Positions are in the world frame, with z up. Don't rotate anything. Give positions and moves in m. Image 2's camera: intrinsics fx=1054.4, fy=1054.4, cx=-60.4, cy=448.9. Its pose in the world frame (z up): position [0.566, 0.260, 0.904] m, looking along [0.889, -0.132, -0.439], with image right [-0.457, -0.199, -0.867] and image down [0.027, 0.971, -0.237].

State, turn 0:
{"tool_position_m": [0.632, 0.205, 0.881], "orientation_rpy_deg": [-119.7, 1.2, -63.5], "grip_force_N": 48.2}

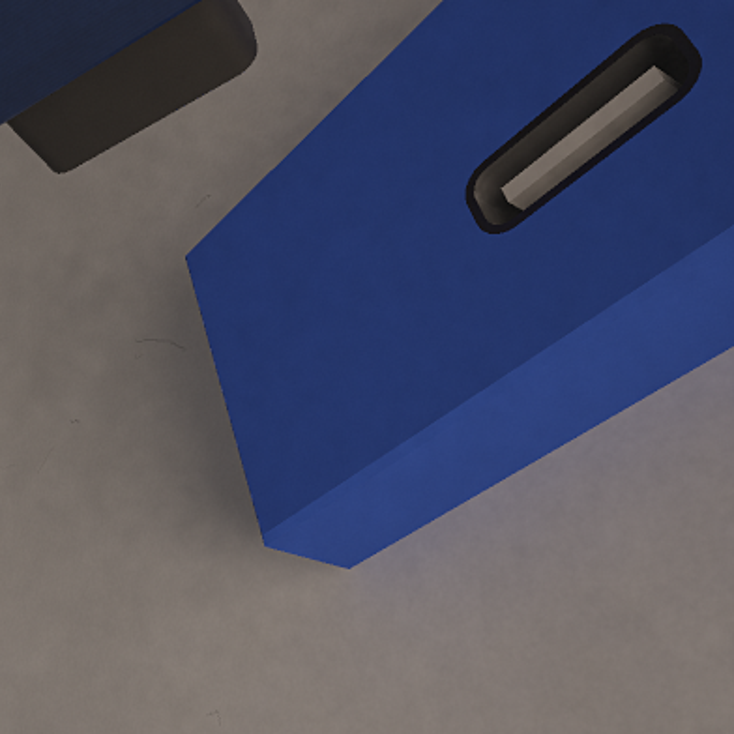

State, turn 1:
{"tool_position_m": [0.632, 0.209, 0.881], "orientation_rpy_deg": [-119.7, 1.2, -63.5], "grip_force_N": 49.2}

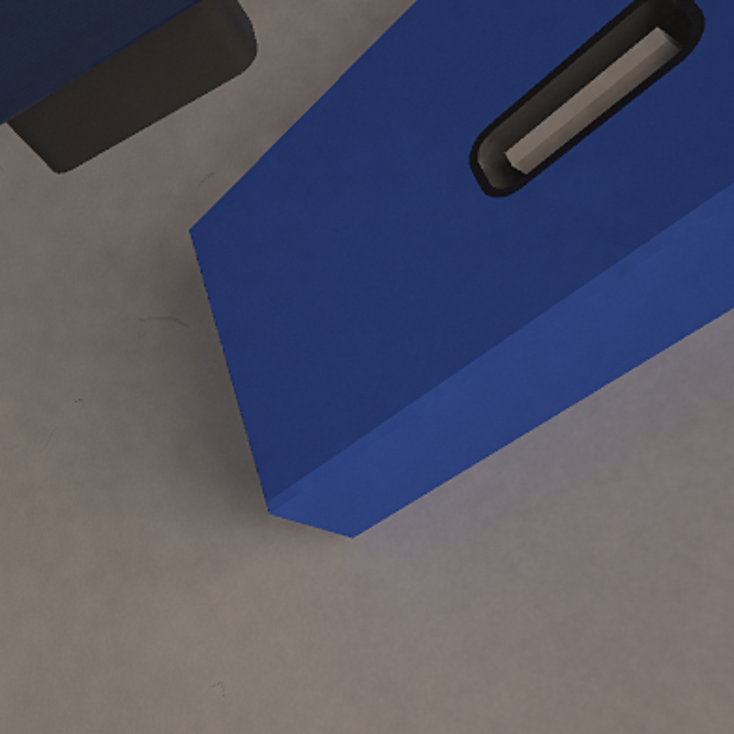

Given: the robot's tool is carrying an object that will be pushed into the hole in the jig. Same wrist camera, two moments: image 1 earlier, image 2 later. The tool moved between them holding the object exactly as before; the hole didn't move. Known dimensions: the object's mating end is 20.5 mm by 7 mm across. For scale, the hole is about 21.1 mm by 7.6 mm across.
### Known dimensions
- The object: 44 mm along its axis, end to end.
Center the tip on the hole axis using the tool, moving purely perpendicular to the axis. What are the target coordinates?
[0.621, 0.195, 0.881]
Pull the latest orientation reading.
[-119.7, 1.2, -63.5]
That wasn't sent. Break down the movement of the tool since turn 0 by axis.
[0.000, 0.004, 0.000]
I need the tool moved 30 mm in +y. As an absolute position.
[0.632, 0.239, 0.881]
